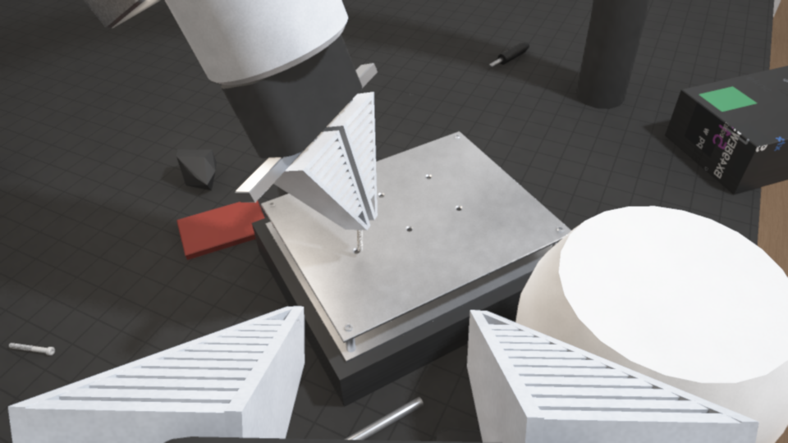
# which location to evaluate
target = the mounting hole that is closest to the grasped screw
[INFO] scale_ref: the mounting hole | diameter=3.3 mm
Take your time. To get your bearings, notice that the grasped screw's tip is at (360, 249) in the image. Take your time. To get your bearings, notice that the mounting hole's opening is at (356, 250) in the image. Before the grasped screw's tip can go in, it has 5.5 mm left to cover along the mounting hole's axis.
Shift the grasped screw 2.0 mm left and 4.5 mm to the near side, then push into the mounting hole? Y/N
No. That move goes the wrong way. Swing the grasped screw's upper end 2.8° left and 4.7° to the near side, pivoting on its lower end. Shift the grasped screw 2.0 mm left and 4.5 mm to the far side. Then guide it straight in.
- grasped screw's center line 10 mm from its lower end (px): (359, 235)
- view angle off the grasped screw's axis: 48.4°
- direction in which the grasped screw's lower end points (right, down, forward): [-0.01, 0.78, 0.62]
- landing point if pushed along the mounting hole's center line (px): (360, 256)
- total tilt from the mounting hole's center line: 5.4°
